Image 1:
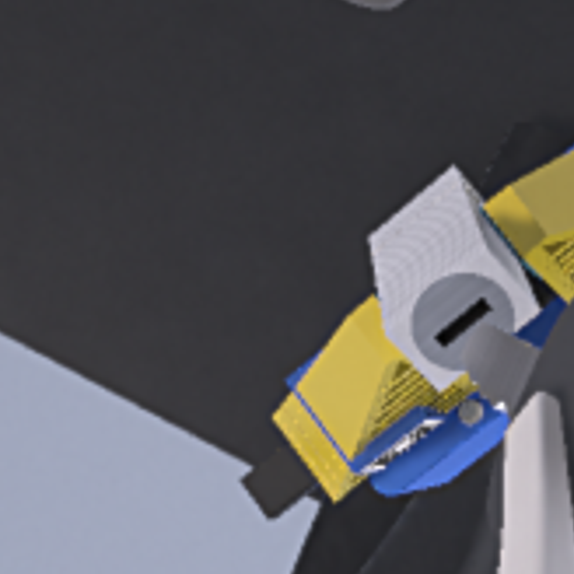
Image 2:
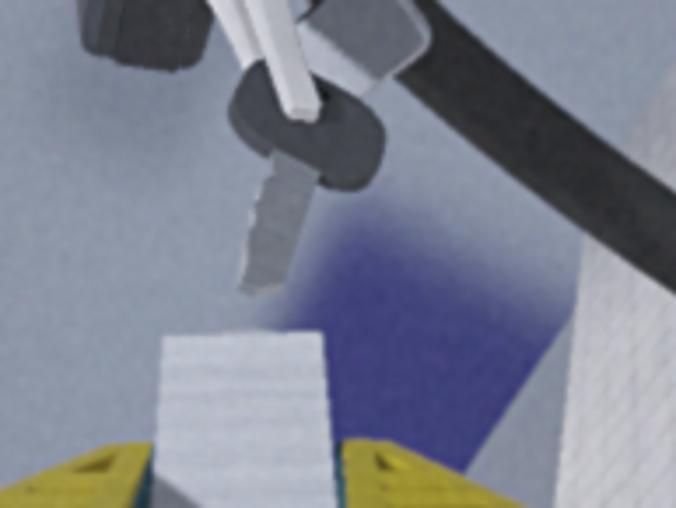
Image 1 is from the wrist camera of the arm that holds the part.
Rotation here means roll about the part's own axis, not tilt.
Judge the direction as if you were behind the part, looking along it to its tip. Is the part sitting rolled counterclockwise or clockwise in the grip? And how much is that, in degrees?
counterclockwise, 6 deg
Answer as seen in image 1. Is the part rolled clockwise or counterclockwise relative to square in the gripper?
counterclockwise
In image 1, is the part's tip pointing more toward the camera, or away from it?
away
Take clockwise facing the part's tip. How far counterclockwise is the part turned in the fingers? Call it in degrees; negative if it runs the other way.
-6
